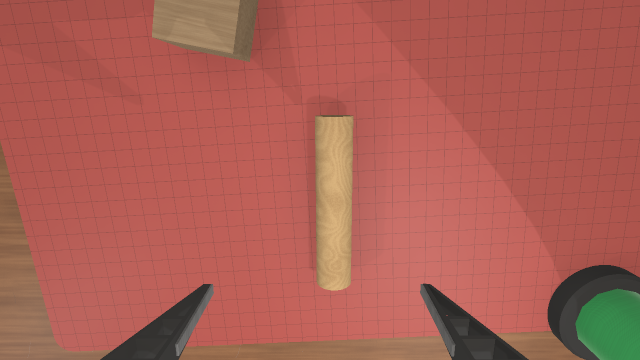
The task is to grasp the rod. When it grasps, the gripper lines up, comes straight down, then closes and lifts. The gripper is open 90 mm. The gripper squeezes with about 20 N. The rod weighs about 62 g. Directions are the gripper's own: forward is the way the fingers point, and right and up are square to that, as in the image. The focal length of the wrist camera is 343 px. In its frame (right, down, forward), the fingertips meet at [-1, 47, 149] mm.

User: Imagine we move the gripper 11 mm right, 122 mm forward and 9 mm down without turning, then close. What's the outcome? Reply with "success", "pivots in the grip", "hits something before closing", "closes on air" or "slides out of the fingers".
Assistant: closes on air
